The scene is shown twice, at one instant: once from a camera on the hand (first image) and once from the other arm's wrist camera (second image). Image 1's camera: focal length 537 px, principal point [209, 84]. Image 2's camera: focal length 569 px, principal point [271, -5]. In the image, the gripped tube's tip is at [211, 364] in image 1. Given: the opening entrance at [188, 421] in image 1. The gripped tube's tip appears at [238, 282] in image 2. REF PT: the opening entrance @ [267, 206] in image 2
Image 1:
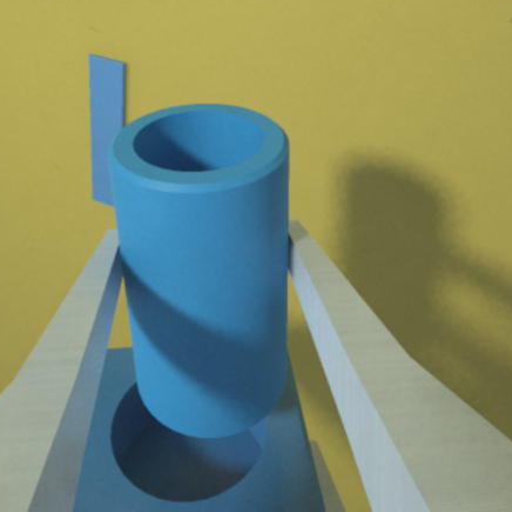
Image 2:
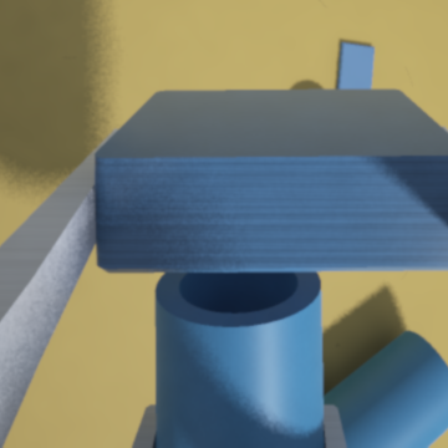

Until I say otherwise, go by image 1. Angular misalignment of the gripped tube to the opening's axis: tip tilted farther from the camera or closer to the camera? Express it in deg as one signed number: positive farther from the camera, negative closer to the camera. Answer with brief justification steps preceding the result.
If it were straight, the gripped tube would be seen about 45° from end-on
It's seen about 41° from end-on
Its rear end leans 45 - 41 = 4° closer to the camera, so its tip points farther from the camera
So: +4
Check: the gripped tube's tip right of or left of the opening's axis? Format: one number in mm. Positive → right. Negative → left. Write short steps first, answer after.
Tip at [211, 364], opening at [188, 421]
Gap along the axis ≈ 17.6 mm
Pushed straight in, it lands at [214, 418]
Its miss has a component of 25.4 px right
Scale that way ≈ 3.83 px/mm
Offset = 25.4 / 3.83 = 6.6 mm
So: +6.6
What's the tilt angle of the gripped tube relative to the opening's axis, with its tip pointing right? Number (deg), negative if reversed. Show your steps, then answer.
Tip at [211, 364]
50 mm back along its center line: [201, 195]
If it were straight, that would be at [202, 187]
The difference has a component of 1.9 px left
At about 4.53 px/mm, that's 1.9 / 4.53 = 0.4 mm
Its rear end leans asin(0.4 / 50) = 0° that way
So: 0
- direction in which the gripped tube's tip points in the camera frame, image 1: [0.04, 0.93, 0.37]
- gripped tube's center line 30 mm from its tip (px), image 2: [240, 416]
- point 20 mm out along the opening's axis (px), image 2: [268, 293]
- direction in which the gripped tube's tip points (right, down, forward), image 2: [-0.01, -1.00, 0.04]
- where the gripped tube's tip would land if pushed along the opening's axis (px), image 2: [238, 206]
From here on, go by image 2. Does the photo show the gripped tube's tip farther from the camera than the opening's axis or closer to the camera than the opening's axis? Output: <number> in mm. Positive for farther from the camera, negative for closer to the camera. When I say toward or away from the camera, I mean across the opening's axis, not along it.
+0.6
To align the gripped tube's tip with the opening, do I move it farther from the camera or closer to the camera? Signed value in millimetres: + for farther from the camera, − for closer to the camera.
-0.6
